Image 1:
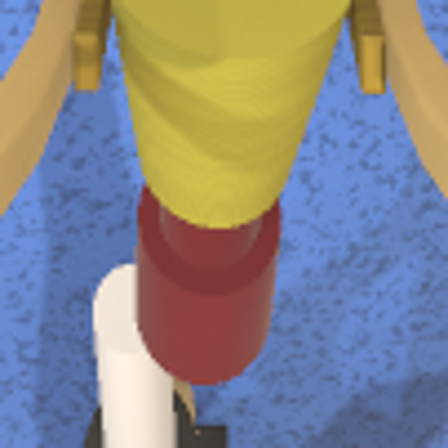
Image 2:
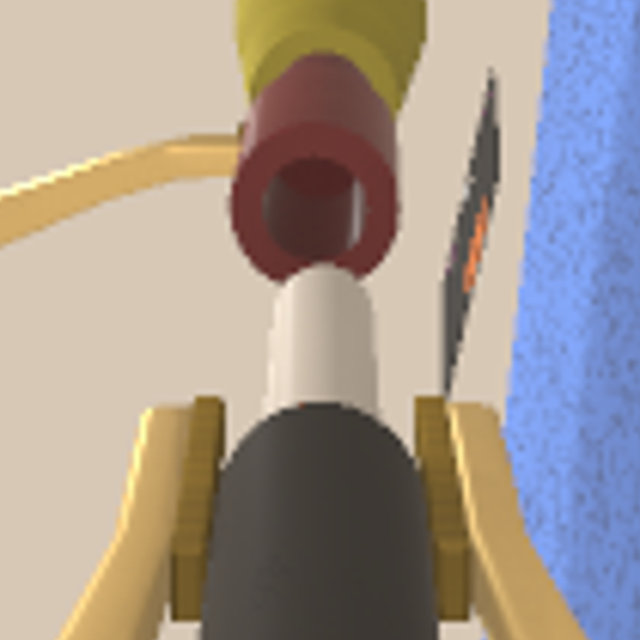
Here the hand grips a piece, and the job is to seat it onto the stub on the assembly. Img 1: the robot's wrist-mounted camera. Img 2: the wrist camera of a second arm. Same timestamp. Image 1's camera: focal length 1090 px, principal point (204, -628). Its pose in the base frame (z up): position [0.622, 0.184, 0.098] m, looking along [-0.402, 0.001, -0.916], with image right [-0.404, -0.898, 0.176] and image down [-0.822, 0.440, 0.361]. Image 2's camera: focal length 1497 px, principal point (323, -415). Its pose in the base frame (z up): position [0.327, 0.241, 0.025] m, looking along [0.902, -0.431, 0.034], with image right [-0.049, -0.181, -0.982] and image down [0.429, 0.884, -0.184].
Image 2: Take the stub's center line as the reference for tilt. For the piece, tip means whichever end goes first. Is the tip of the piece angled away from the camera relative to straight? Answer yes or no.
yes
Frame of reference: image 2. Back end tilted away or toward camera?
toward
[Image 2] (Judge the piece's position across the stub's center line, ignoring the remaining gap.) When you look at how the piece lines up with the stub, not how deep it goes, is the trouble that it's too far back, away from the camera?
No
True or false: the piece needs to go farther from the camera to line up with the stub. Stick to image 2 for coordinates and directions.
True
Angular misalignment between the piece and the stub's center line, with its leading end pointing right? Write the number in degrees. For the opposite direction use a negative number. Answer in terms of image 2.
-1
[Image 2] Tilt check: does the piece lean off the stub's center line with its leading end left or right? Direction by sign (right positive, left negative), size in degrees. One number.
-1
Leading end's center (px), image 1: (202, 302)
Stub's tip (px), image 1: (131, 307)
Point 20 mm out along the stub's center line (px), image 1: (124, 202)
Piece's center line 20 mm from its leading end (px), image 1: (211, 190)
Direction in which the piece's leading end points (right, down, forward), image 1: [-0.05, 0.93, 0.37]
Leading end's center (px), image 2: (314, 209)
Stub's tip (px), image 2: (323, 316)
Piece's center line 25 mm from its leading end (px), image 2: (322, 111)
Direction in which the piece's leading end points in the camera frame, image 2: [-0.03, 0.02, -1.00]
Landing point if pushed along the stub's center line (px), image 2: (314, 220)
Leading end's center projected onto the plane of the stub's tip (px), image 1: (203, 316)
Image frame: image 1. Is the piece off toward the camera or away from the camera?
toward the camera
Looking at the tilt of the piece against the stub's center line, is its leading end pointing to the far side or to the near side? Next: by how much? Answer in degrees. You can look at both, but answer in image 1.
1° to the near side
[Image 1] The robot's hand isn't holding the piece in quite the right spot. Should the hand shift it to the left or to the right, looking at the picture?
It should shift it to the left.
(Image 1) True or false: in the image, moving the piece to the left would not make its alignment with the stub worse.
True
